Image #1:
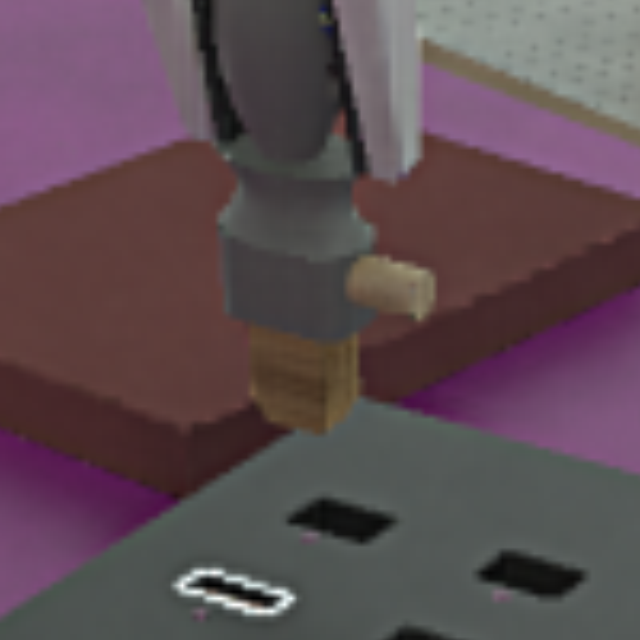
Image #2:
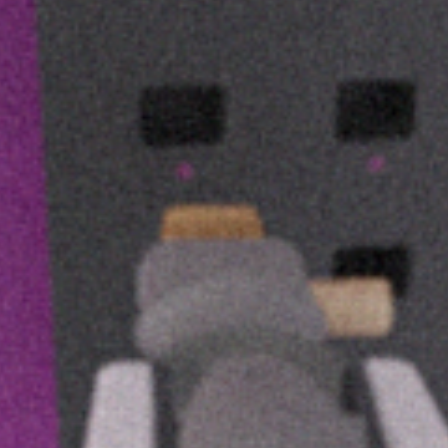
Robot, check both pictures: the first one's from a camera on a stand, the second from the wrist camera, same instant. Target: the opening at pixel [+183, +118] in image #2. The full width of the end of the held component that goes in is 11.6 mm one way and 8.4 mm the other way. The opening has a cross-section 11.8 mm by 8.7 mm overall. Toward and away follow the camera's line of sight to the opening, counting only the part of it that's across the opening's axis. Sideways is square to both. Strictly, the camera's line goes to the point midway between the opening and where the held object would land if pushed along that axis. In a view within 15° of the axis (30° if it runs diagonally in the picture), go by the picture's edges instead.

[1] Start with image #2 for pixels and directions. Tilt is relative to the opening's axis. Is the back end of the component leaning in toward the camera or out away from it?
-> away
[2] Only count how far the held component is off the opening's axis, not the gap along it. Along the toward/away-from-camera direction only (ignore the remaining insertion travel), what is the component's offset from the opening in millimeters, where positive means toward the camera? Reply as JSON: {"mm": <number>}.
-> {"mm": -10}
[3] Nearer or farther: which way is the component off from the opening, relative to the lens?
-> Farther
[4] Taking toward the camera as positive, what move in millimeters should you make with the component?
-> 10 mm
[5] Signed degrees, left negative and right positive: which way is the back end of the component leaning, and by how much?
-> -3°
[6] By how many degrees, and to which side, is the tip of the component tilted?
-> 3° to the right
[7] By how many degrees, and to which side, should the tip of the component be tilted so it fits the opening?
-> 3° to the left
